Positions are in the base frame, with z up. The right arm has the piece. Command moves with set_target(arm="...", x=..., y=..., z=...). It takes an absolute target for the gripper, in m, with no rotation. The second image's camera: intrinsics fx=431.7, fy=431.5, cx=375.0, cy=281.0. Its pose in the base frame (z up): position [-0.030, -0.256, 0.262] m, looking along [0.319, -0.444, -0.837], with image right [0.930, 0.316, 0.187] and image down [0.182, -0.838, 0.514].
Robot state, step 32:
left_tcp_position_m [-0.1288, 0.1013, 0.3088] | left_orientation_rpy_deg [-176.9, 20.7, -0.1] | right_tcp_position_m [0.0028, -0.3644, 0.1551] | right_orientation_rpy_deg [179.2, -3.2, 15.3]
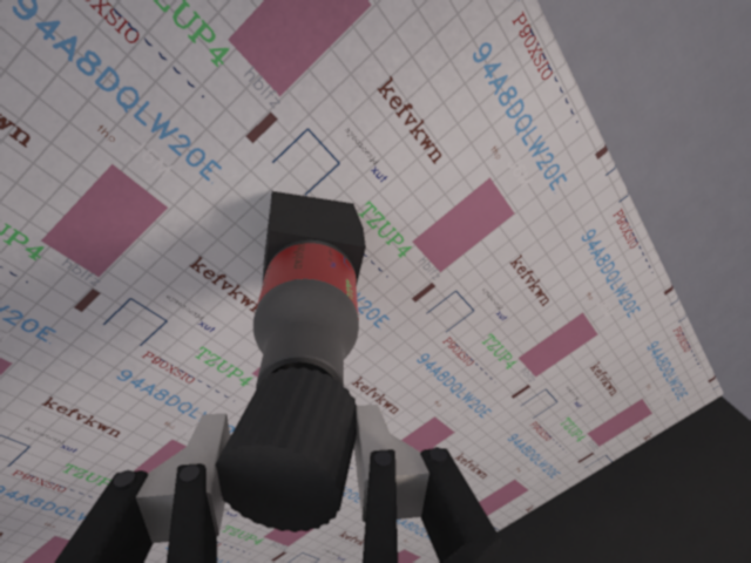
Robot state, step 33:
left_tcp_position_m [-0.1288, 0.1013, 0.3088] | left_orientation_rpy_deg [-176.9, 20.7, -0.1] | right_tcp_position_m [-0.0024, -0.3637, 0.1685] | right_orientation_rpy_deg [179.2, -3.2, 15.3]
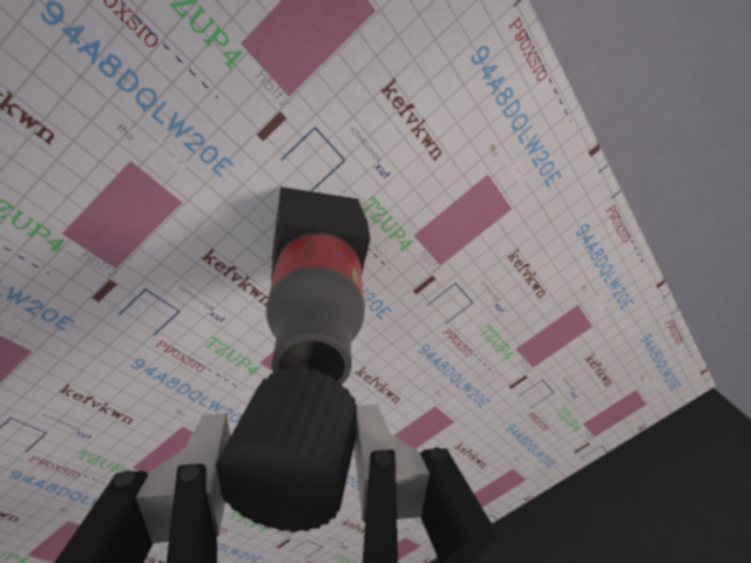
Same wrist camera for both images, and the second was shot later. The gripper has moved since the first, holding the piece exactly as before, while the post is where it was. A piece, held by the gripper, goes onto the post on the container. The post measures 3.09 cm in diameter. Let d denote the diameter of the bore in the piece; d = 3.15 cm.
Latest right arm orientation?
[179.2, -3.2, 15.3]
